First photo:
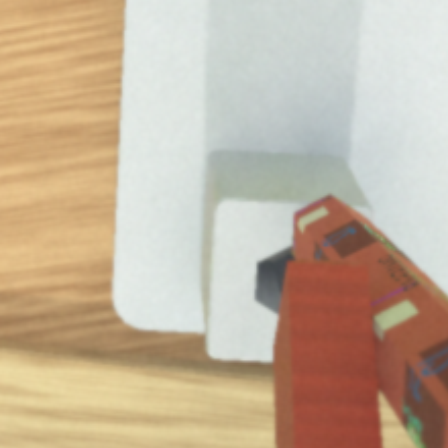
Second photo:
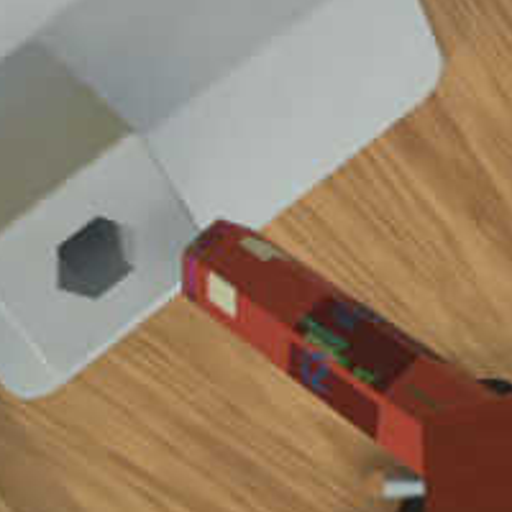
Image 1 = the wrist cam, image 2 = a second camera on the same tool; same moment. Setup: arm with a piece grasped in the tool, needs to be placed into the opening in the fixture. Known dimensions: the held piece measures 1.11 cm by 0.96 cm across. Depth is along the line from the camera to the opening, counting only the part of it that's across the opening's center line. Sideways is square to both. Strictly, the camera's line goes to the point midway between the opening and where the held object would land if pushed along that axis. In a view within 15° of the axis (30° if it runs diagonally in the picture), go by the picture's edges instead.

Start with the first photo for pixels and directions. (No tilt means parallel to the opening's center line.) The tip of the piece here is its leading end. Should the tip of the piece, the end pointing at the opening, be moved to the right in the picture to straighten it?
Yes
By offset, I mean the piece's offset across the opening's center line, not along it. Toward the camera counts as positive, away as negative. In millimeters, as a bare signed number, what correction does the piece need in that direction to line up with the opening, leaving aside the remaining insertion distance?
-8
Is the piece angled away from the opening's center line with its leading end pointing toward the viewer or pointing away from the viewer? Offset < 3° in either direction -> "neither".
Away
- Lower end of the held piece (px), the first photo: (328, 234)
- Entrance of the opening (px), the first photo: (289, 283)
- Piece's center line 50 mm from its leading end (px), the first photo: (407, 330)
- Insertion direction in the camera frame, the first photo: [0.02, -0.16, 0.99]
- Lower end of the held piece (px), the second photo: (216, 260)
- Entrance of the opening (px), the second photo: (96, 258)
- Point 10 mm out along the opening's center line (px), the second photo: (135, 302)
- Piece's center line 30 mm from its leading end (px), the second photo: (394, 388)
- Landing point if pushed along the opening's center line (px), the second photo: (179, 223)
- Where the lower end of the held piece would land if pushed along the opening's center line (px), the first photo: (320, 214)
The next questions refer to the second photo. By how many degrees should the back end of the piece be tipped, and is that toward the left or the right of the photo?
6.6°, toward the left.
